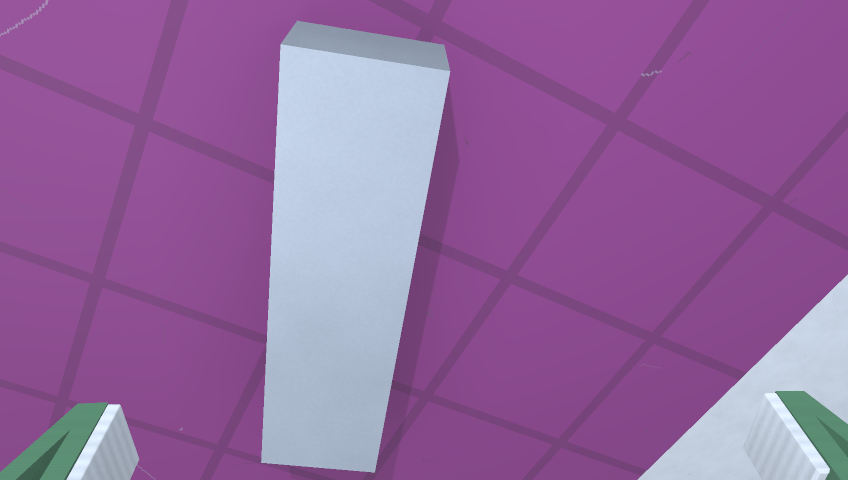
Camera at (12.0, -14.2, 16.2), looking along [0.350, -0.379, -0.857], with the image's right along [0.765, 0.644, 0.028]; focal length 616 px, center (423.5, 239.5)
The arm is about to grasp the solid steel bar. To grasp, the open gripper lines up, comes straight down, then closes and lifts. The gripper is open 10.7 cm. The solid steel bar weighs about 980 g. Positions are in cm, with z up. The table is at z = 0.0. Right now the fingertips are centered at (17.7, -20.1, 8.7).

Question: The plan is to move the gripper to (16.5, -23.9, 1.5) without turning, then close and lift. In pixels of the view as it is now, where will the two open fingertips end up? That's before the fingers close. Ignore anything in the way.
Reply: (124, 289) and (496, 284)

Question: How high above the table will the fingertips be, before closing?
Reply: 1.5 cm

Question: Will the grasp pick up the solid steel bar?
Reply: Yes
